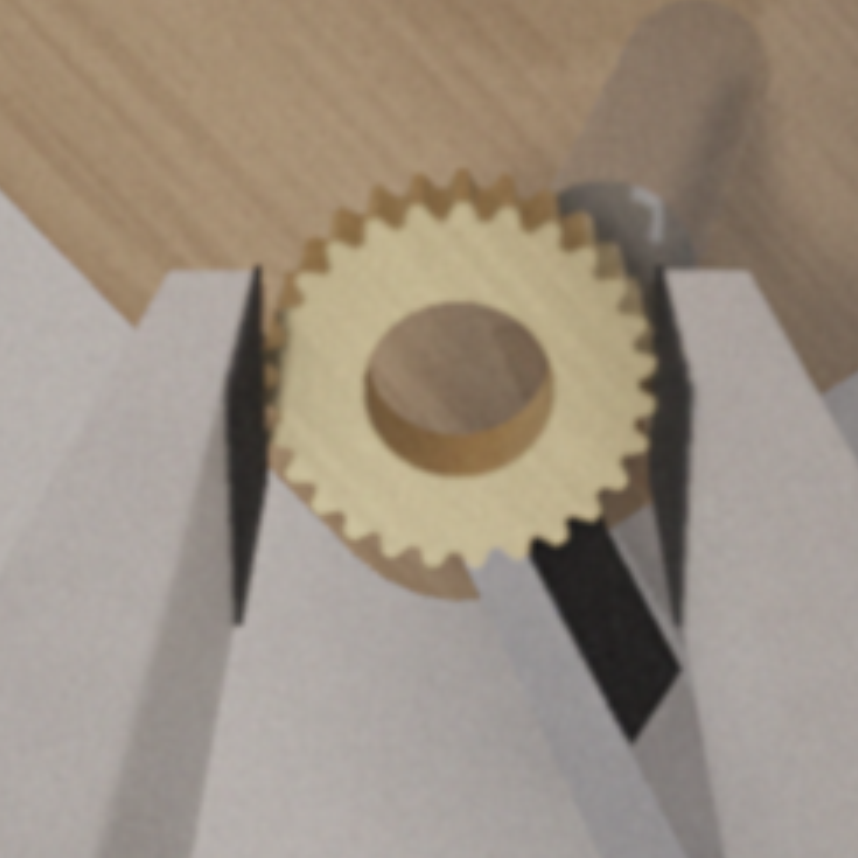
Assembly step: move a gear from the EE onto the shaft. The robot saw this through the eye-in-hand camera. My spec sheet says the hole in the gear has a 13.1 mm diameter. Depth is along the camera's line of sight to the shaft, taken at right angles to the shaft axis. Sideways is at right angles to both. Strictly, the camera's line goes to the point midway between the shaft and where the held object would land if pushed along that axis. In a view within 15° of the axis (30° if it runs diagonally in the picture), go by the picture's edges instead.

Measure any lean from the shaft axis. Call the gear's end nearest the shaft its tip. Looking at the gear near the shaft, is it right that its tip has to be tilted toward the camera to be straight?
Yes
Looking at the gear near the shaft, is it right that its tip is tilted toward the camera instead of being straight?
No
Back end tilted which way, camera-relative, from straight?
Toward the camera.
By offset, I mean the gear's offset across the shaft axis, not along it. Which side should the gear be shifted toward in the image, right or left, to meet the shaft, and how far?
Right, 6.7 mm
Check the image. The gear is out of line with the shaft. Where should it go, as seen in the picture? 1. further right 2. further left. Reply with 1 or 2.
1
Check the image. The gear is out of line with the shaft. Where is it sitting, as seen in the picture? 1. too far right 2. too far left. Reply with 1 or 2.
2
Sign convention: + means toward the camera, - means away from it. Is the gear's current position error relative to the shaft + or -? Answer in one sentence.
The error is -.
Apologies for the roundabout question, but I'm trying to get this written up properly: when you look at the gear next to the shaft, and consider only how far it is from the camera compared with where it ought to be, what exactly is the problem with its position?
It's too far from the camera
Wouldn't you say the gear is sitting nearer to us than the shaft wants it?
No
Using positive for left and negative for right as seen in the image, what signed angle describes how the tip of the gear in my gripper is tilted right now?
11°
